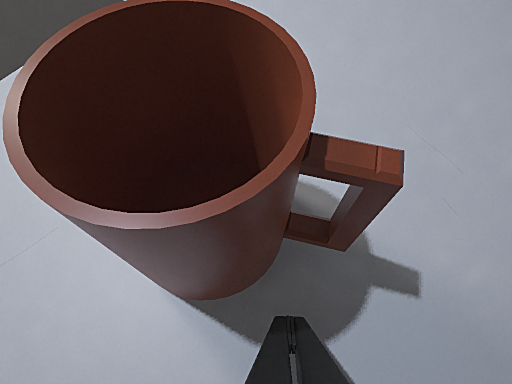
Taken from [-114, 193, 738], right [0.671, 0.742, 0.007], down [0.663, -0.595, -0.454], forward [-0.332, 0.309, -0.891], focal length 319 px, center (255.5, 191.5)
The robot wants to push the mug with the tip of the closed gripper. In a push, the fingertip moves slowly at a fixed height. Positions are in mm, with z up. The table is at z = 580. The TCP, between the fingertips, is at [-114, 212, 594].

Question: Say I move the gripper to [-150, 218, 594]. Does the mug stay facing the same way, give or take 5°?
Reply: Yes.
